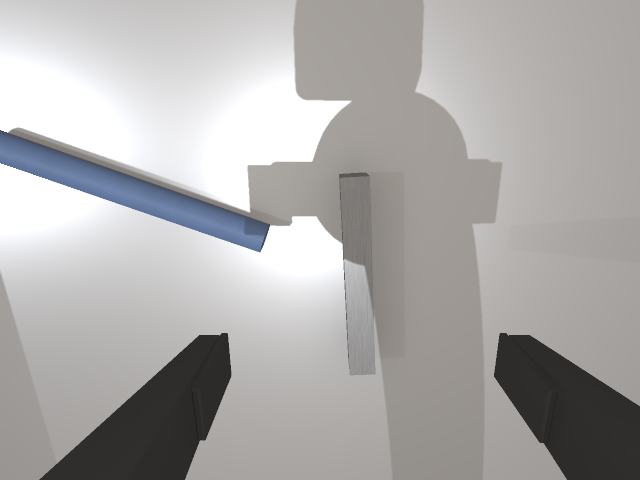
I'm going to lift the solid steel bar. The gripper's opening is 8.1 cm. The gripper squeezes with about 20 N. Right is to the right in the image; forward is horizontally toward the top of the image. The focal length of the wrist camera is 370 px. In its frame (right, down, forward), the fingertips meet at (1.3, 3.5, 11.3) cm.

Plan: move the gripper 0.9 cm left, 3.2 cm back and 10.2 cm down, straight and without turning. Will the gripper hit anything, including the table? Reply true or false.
false

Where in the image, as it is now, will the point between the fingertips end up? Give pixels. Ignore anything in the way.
(330, 303)

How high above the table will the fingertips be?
4.3 cm
